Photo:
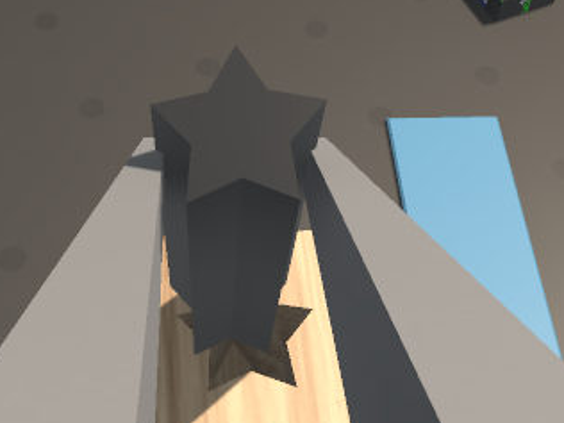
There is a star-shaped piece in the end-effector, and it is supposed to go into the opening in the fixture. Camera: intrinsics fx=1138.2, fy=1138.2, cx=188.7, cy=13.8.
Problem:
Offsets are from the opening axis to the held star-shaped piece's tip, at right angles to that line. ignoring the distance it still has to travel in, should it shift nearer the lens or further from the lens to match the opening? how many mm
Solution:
nearer the lens, 1.9 mm
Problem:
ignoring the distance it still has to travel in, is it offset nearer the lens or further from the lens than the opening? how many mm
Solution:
further from the lens, 1.9 mm
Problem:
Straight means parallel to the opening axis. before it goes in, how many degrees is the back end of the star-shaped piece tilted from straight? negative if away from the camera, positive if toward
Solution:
+14°
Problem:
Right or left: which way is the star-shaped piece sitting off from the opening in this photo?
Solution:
left
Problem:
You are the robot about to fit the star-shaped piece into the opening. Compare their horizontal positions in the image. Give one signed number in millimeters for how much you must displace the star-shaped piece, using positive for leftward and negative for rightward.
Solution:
-3.1 mm
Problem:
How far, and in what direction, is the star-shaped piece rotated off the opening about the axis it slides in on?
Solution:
2 degrees clockwise
